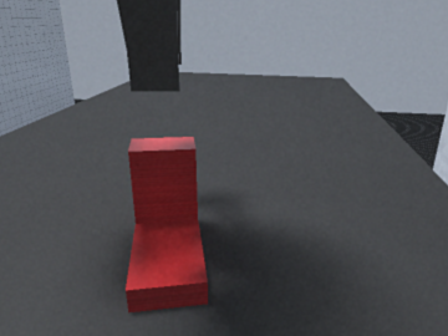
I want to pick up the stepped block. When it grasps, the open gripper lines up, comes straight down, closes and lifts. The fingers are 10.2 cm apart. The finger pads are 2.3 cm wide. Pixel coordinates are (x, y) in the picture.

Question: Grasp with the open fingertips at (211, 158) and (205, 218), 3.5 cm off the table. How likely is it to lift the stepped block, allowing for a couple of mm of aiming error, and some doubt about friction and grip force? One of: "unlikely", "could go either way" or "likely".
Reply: could go either way
